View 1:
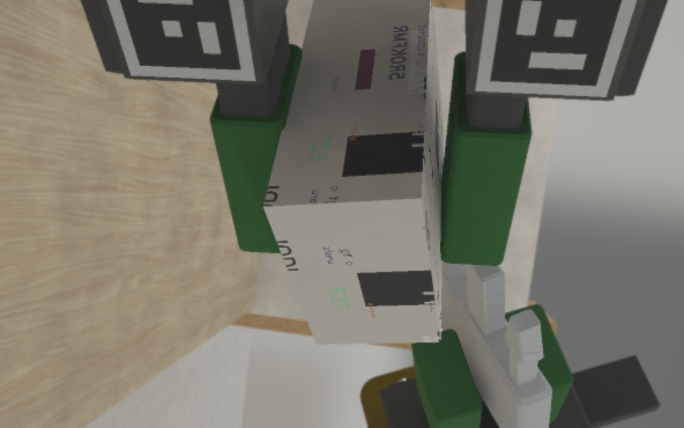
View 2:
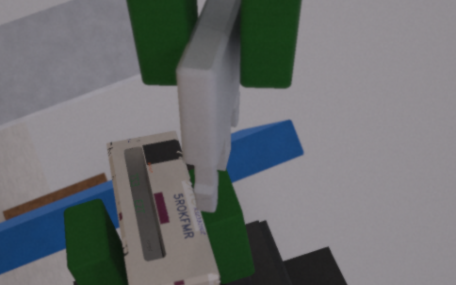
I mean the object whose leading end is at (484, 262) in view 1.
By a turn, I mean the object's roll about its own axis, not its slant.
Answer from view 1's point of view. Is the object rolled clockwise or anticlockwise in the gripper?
anticlockwise
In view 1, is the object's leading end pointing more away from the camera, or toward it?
toward
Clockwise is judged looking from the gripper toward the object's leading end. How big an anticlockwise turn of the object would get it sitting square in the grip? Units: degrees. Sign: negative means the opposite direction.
8.3
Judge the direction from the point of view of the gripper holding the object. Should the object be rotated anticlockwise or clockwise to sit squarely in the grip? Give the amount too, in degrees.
8.3 deg anticlockwise
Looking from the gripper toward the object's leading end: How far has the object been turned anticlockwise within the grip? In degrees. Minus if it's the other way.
-8.3
